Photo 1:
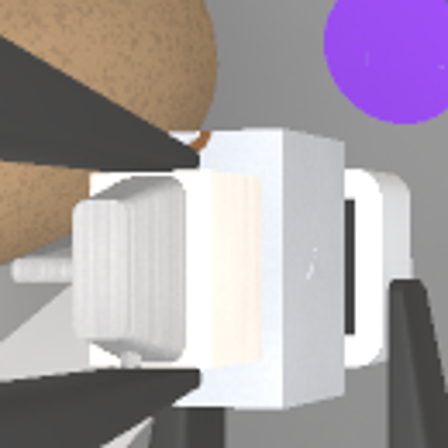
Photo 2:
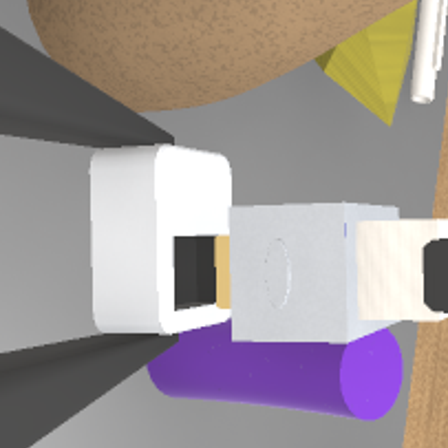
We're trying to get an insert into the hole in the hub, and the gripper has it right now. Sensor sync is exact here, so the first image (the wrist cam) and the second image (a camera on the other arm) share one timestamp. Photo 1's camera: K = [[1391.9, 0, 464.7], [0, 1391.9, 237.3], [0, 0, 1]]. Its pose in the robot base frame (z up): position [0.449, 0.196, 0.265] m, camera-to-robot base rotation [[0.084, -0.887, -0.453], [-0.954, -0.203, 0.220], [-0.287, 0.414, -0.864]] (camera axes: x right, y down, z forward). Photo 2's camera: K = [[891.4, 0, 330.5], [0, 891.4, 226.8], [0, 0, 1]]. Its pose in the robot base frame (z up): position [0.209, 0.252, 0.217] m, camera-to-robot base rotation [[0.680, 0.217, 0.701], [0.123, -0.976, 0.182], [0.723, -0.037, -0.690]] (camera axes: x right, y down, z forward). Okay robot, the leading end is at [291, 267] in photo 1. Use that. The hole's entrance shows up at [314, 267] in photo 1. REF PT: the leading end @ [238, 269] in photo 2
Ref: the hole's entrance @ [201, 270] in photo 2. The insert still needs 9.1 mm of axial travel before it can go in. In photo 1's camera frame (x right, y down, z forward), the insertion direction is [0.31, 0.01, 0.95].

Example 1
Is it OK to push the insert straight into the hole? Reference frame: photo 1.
Yes. It's lined up and straight, so push it straight in.
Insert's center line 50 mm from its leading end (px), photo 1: [137, 269]
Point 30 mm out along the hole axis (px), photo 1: [236, 269]
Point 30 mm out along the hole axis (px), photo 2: [329, 269]
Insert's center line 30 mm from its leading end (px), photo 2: [371, 267]
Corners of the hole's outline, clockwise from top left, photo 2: [173, 236], [224, 235], [226, 301], [174, 311]
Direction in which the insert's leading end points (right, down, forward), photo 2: [-0.95, 0.03, 0.31]
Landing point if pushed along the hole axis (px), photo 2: [201, 270]
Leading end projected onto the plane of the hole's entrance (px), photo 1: [313, 267]
